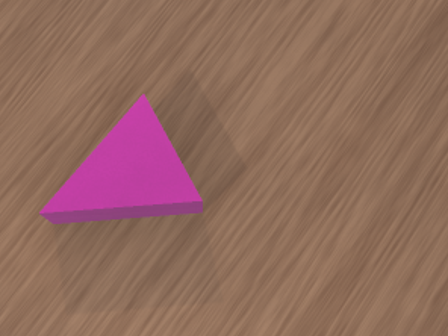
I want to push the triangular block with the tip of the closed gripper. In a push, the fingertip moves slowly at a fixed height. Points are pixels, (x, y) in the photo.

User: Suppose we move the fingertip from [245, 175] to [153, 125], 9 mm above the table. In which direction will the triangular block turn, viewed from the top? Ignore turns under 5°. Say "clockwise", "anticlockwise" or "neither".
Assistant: anticlockwise

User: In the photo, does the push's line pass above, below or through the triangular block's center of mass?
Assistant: Above it

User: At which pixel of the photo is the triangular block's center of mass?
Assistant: [132, 175]
